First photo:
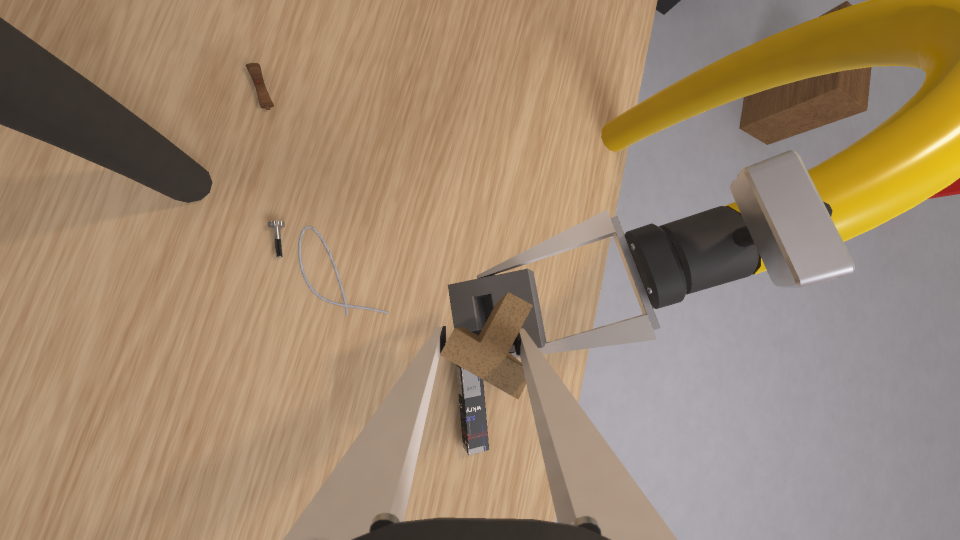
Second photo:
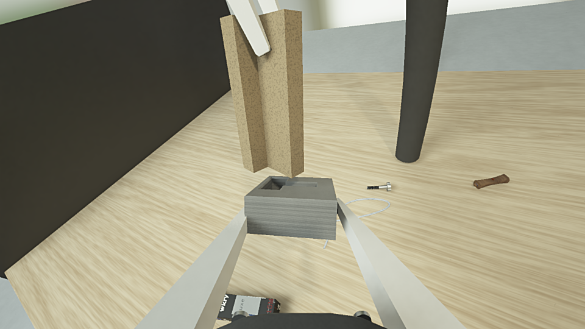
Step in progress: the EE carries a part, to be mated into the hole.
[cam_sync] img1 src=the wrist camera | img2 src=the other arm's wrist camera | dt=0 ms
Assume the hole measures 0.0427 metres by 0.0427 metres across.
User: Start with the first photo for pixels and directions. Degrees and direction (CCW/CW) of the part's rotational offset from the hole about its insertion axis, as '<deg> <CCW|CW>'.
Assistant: 37.9 CW
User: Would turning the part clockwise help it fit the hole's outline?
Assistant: No.
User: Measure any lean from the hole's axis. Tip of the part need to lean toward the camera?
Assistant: Yes
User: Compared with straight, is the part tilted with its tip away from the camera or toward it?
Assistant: It's tilted with its tip away from the camera.
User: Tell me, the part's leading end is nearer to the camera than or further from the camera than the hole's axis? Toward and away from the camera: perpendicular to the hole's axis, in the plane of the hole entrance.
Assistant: Nearer
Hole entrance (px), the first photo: (485, 321)
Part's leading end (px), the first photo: (490, 332)
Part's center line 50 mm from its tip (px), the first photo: (494, 334)
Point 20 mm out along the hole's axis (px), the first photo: (478, 322)
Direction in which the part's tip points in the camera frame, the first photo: [-0.01, 0.15, 0.99]
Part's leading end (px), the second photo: (279, 166)
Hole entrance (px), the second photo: (291, 183)
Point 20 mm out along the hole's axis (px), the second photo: (291, 159)
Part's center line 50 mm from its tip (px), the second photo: (275, 103)
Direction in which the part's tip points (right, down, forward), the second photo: [0.04, 0.89, 0.46]
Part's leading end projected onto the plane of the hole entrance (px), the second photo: (279, 184)
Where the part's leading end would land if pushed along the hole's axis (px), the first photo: (496, 330)
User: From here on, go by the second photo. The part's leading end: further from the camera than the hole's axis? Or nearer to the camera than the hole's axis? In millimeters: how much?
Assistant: Nearer, 5.6 mm
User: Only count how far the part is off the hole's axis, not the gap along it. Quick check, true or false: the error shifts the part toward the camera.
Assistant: True
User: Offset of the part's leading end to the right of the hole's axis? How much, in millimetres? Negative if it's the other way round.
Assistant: -9.6
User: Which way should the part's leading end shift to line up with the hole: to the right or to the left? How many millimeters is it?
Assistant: Right, 9.6 mm
